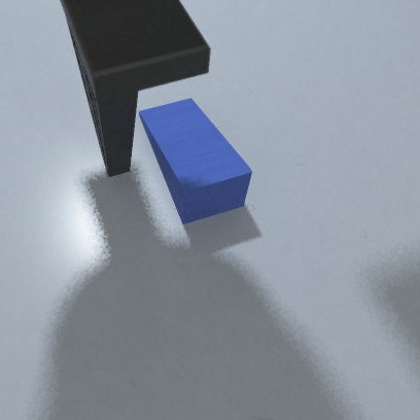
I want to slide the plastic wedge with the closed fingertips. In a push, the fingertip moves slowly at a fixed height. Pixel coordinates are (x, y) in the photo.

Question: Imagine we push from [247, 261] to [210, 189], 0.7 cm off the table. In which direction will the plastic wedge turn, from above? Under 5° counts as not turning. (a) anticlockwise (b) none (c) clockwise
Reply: b
